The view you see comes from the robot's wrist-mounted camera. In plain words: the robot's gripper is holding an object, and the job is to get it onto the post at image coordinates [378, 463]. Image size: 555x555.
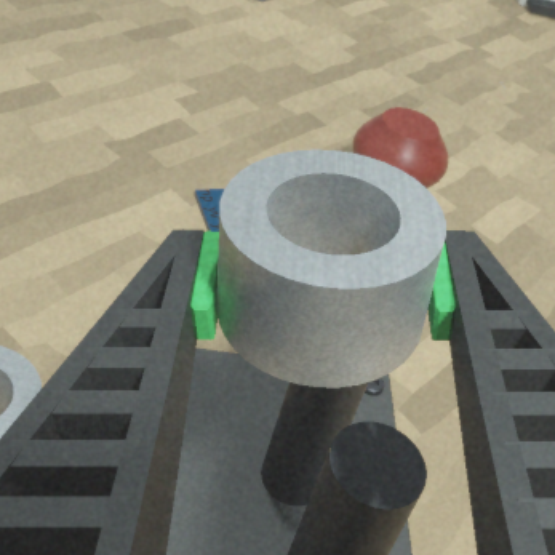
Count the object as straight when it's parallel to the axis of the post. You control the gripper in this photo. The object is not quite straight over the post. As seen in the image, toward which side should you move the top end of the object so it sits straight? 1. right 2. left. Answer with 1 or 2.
1

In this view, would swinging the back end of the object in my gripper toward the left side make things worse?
Yes

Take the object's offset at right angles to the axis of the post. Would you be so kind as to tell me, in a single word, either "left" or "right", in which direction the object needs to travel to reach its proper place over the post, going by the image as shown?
right

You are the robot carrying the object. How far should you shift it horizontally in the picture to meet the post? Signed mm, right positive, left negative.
+14.9 mm
